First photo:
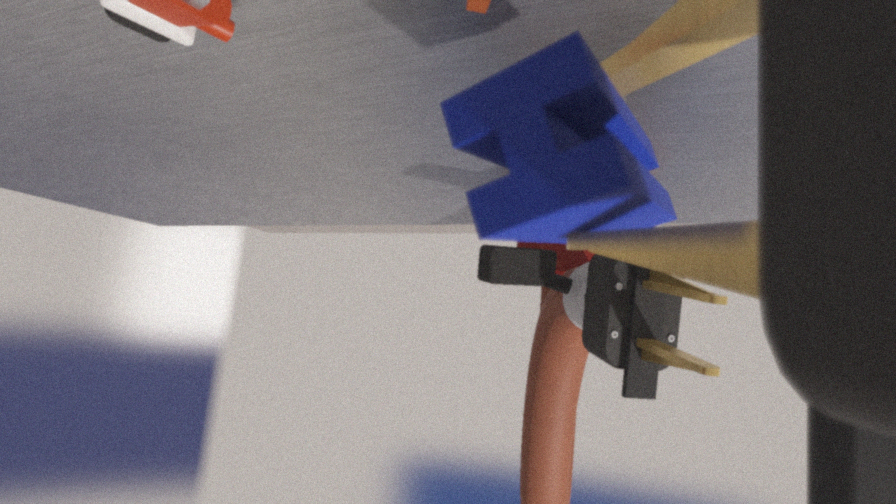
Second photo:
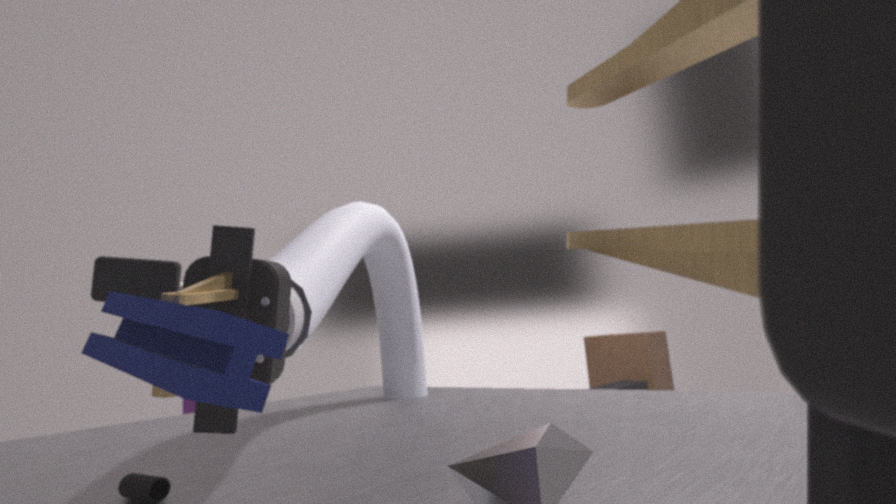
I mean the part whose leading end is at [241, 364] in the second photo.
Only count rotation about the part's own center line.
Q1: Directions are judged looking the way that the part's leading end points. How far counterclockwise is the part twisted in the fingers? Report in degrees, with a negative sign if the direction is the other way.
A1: 17.4
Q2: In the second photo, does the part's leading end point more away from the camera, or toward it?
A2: toward
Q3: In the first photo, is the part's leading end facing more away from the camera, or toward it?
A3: away
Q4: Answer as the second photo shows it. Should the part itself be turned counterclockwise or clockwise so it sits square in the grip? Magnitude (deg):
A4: counterclockwise, 17.4 degrees
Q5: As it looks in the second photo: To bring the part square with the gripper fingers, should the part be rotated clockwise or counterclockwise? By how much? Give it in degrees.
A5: counterclockwise, 17.4 degrees
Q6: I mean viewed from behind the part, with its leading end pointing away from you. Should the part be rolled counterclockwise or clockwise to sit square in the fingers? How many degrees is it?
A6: clockwise, 17.4 degrees
